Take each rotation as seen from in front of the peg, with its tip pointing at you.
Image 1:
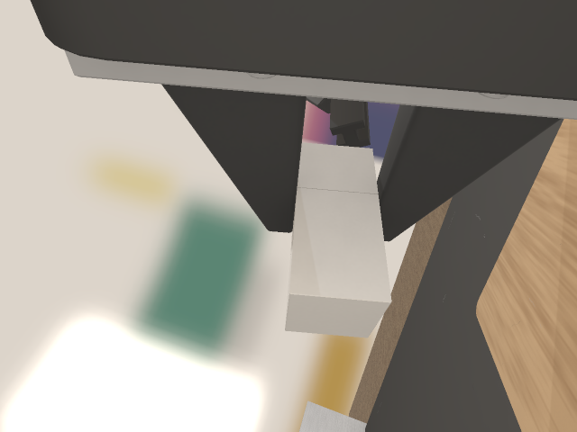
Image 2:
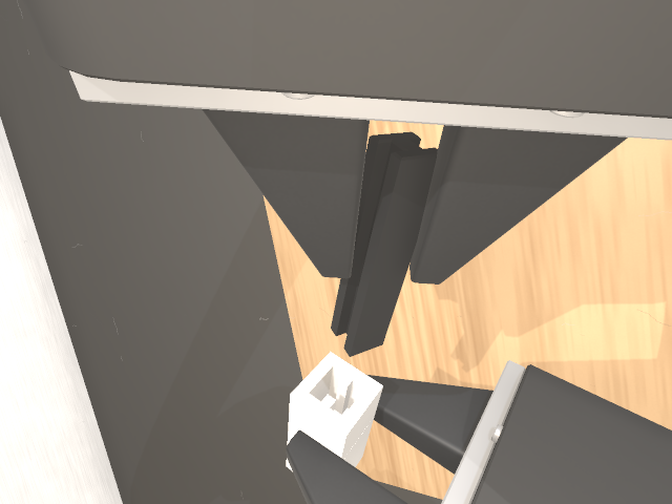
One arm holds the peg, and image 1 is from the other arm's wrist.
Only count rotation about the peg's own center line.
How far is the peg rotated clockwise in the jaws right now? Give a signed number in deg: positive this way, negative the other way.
31
